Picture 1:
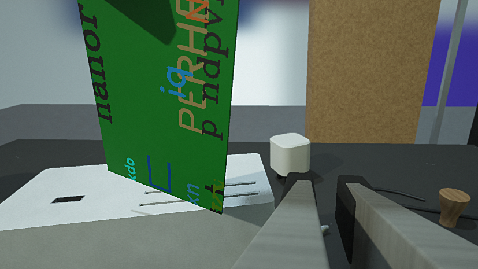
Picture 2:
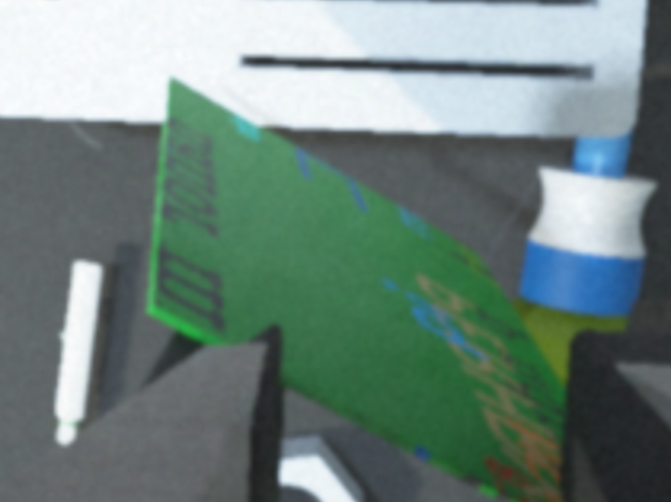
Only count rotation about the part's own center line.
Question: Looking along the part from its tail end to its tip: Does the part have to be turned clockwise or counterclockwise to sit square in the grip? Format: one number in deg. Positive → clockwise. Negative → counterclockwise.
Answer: -30.1
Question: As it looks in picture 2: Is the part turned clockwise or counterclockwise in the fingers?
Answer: Clockwise
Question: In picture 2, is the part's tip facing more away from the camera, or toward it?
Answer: Away
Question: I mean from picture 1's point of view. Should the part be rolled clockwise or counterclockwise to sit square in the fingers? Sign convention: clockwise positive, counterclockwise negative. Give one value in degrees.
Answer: -30.1
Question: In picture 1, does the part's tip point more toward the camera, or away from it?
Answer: Away
